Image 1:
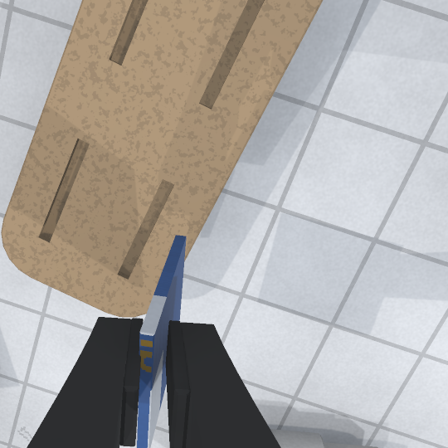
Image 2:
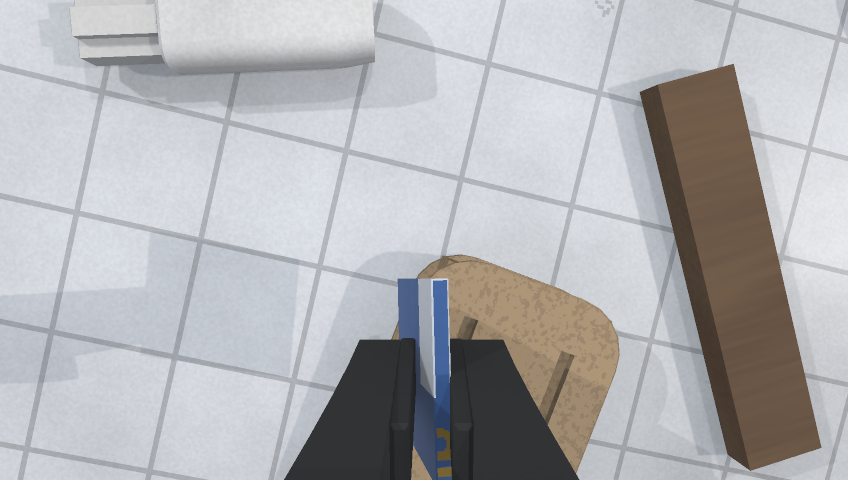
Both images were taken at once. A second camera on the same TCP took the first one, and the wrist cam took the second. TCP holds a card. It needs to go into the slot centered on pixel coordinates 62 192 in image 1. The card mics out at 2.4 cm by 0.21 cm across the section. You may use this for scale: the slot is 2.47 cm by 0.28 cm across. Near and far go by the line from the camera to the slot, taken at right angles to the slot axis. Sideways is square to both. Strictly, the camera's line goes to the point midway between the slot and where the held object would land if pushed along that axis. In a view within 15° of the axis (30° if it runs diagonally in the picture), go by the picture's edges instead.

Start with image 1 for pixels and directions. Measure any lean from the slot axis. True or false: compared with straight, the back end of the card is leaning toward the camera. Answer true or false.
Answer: false
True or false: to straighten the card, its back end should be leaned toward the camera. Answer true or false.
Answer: true
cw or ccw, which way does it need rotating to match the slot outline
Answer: cw
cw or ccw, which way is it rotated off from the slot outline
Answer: ccw
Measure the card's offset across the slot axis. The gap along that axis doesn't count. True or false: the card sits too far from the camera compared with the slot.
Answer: True
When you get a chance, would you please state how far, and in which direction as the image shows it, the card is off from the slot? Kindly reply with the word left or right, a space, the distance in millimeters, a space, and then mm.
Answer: right 30.9 mm
